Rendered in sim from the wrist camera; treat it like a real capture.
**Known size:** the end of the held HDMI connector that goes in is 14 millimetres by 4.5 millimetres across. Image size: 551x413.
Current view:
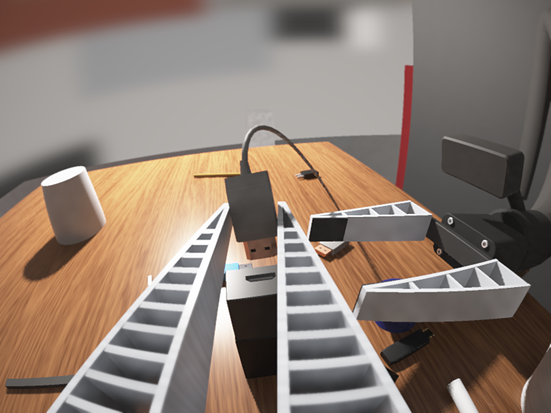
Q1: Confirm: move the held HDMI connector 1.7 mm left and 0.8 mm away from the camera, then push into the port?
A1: Not yet. Tilt the held HDMI connector's back end 6° right and 20° towards the camera, pivoting on its tip. Roll it 10° counterclockwise, as seen from its back end. Then make that move, and push it straight in.
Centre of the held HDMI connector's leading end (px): (262, 257)
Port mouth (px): (260, 277)
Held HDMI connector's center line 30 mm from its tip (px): (249, 189)
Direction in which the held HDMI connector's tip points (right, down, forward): [0.18, 0.97, 0.13]
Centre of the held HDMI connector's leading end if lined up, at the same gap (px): (258, 256)
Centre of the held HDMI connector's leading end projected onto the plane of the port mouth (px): (264, 278)
